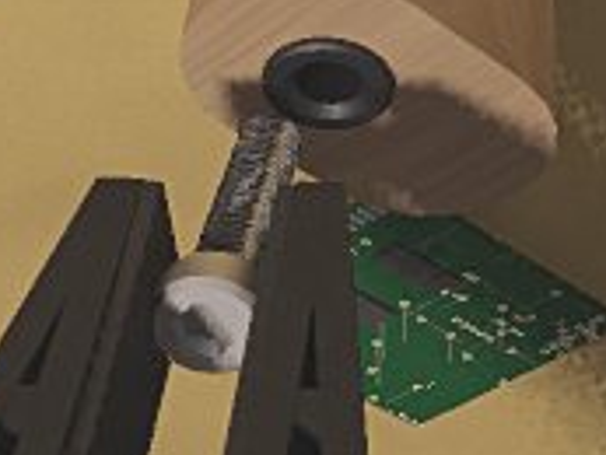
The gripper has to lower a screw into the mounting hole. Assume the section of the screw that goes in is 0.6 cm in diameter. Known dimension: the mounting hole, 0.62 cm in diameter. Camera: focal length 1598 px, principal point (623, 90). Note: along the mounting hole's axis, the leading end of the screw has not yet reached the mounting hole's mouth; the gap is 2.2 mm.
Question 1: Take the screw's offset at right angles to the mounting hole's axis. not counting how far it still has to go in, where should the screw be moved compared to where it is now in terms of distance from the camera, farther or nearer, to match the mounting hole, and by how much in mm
nearer, 5.4 mm

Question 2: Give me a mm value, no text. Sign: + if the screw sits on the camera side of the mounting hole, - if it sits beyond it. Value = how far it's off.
-5.4

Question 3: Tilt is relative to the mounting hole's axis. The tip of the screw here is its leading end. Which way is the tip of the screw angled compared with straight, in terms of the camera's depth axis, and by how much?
Away from the camera, 21°

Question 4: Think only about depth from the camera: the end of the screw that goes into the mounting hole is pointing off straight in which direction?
Away from the camera

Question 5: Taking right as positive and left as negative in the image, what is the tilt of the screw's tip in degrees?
5°

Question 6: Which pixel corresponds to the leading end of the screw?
(270, 139)

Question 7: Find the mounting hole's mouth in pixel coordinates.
(327, 91)

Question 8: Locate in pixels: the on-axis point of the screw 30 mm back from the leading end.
(206, 329)

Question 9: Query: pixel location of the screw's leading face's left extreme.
(239, 135)

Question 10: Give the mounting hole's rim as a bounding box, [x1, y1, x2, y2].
[293, 68, 361, 112]

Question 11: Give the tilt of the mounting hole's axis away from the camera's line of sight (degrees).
50°

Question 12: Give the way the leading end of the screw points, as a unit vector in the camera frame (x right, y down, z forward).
[-0.03, -0.46, 0.89]

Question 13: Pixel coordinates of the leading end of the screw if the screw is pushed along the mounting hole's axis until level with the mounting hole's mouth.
(273, 122)

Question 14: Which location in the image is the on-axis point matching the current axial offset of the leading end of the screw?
(326, 108)
